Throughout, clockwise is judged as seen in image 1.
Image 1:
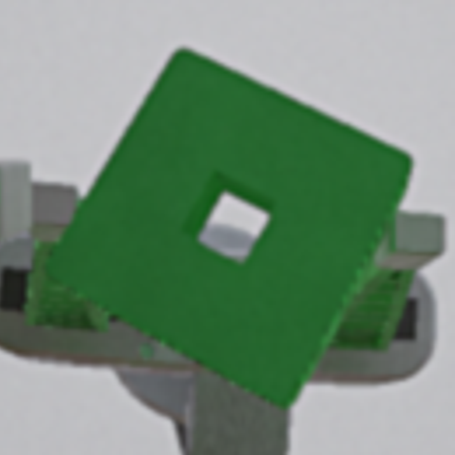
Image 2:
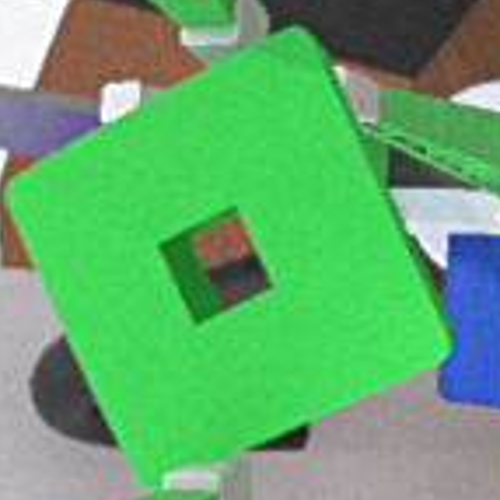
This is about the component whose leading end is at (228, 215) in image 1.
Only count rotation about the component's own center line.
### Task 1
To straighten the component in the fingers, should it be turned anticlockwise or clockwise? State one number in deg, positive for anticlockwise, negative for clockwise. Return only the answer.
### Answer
25
